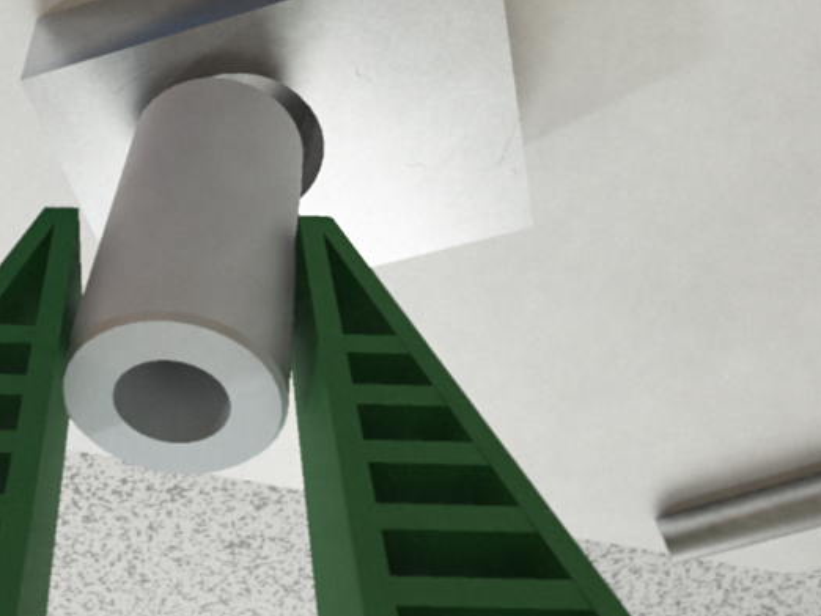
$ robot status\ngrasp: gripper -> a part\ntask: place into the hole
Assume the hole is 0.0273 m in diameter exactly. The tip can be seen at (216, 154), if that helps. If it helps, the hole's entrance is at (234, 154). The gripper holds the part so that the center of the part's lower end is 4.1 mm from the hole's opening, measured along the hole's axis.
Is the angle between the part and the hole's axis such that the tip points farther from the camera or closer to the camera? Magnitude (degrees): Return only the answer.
1° farther
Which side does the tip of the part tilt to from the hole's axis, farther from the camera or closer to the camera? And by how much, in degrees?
1° farther
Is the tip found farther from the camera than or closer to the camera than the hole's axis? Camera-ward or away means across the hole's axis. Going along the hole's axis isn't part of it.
closer
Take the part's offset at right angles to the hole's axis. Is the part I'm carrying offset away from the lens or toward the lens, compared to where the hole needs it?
It's offset toward the lens.
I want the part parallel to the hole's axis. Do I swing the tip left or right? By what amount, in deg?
7° left
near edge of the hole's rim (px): (230, 73)
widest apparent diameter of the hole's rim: 181 px
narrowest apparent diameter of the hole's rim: 151 px
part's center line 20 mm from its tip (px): (201, 236)
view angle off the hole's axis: 33°
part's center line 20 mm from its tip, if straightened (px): (220, 238)
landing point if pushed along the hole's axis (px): (216, 139)
